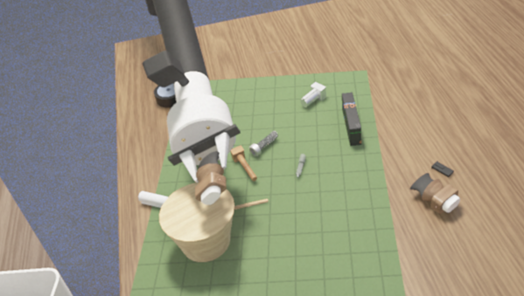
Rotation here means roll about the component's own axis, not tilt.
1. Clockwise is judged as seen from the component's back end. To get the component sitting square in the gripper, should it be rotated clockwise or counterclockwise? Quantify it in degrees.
Counterclockwise, 27.7 degrees

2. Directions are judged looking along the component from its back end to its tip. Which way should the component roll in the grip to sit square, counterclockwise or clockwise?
Counterclockwise

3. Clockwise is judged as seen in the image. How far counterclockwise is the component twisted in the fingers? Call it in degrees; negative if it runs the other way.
+27.7

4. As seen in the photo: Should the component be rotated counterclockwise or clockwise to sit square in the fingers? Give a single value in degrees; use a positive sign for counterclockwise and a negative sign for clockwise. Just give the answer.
-27.7
